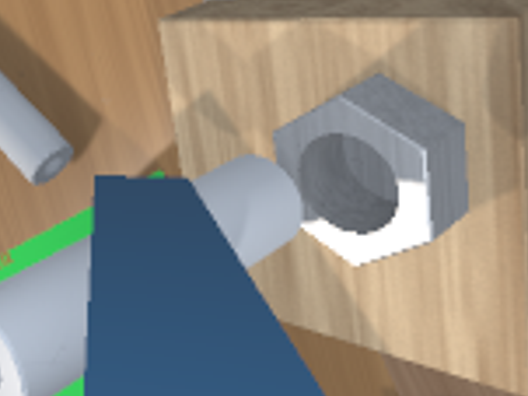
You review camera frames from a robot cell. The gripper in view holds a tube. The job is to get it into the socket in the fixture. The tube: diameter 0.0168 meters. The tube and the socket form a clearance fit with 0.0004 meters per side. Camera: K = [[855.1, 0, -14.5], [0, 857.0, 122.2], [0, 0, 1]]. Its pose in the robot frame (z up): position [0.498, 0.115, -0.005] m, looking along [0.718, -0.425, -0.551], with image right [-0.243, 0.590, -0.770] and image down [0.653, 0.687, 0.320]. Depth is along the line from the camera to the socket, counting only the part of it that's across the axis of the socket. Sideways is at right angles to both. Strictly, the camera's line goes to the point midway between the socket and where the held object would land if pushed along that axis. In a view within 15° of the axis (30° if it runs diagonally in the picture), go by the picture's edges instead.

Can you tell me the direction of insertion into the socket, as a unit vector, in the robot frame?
[0.00, 0.00, -1.00]

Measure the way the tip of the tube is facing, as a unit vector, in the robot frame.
[0.02, 0.01, -1.00]

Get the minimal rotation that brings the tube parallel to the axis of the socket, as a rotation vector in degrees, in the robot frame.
[-1, 1, 0]

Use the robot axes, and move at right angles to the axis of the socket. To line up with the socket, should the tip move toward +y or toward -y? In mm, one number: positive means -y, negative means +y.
-8.3

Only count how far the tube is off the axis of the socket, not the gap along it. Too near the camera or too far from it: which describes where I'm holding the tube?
Too far from it.

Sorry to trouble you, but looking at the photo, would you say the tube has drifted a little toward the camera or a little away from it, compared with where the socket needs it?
away
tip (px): x=259, y=200
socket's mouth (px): x=346, y=184
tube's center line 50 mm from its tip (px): x=51, y=323
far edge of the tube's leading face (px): x=230, y=219
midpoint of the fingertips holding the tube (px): x=137, y=249
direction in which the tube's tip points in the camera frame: [0.77, -0.30, 0.56]
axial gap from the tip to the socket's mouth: 4.1 mm
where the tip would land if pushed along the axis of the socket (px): x=273, y=191
